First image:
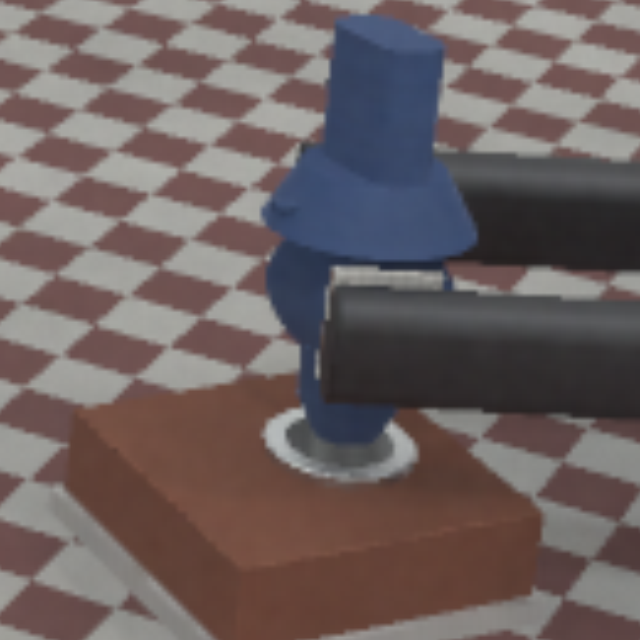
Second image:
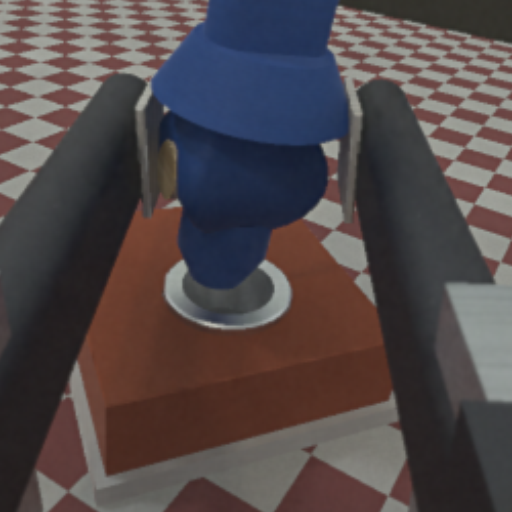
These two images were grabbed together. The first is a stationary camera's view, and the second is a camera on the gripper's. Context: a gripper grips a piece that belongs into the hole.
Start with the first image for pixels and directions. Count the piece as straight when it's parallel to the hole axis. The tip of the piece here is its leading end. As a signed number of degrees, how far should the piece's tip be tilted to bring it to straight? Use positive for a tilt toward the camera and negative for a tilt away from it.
-6°

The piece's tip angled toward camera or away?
toward

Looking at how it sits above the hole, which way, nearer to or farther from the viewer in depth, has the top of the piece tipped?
Away from the viewer

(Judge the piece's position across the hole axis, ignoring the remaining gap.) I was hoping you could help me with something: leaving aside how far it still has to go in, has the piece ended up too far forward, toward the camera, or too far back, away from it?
forward
